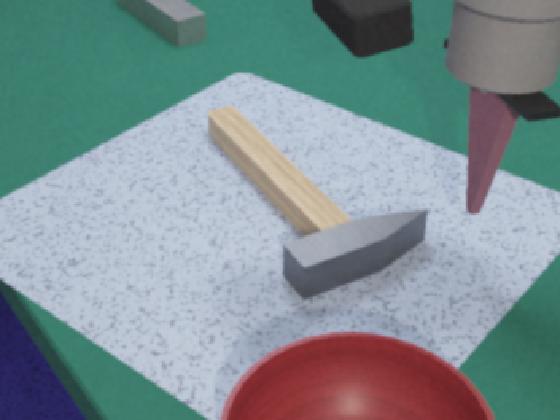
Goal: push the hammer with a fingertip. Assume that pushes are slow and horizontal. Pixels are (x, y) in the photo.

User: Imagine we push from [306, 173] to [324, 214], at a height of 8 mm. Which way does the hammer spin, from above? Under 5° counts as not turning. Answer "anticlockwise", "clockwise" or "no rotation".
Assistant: anticlockwise
